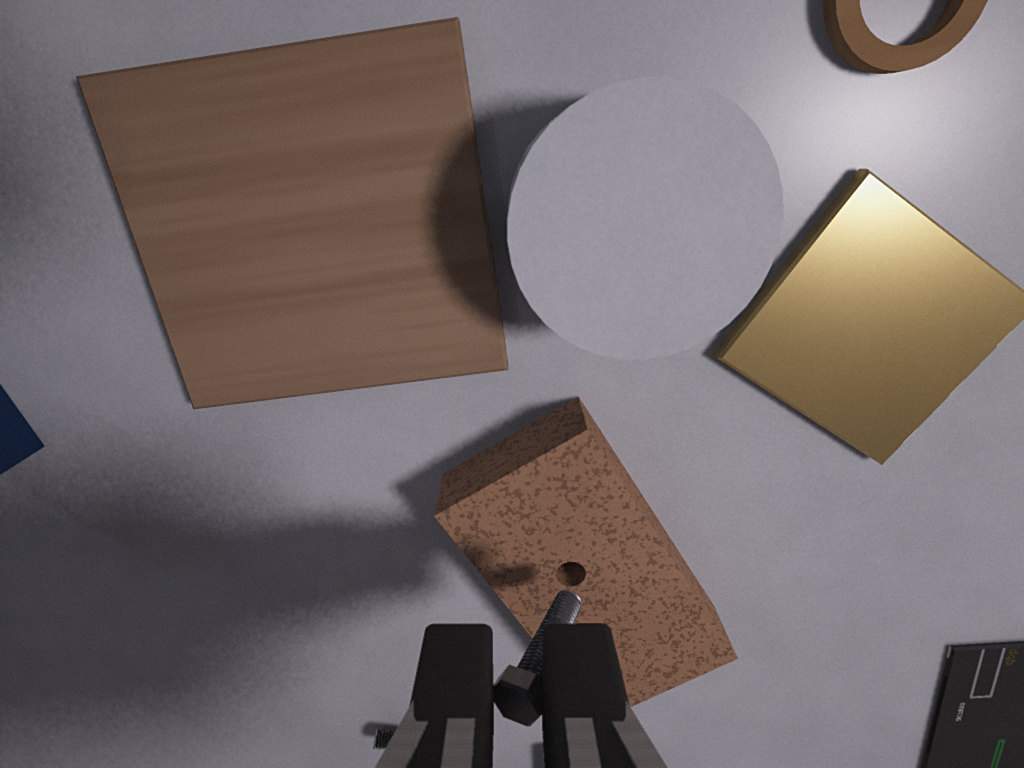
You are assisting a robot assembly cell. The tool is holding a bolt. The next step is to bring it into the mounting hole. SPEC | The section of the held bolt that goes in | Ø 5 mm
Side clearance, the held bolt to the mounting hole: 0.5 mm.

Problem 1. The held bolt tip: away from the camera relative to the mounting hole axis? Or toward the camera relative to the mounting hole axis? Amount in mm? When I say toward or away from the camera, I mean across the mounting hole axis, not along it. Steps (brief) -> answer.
Tip at (569, 600), mounting hole at (570, 574)
Gap along the axis ≈ 10.3 mm
Pushed straight in, it lands at (564, 564)
Its miss has a component of 10.6 px toward the camera
Scale that way ≈ 4.13 px/mm
Offset = 10.6 / 4.13 = 2.6 mm
Final answer: Toward, 2.6 mm
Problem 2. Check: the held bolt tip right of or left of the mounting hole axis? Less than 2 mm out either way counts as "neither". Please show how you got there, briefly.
Tip at (569, 600), mounting hole at (570, 574)
Gap along the axis ≈ 10.3 mm
Pushed straight in, it lands at (564, 564)
Its miss has a component of 4.5 px left
Scale that way ≈ 5.04 px/mm
Offset = 4.5 / 5.04 = 0.9 mm
Final answer: neither
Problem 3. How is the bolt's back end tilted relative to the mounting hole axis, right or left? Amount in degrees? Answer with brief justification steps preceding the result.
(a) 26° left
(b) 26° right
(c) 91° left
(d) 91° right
Tip at (569, 600)
20 mm back along its center line: (524, 685)
If it were straight, that would be at (581, 691)
The difference has a component of 56.5 px left
At about 6.52 px/mm, that's 56.5 / 6.52 = 8.7 mm
Its back end leans asin(8.7 / 20) = 26° that way, so its tip points right
Final answer: a
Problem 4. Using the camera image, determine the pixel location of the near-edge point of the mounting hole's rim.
(569, 561)
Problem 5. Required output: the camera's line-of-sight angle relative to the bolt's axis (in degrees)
47°
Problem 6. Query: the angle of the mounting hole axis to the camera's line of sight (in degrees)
39°
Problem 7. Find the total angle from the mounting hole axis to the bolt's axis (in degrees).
26°
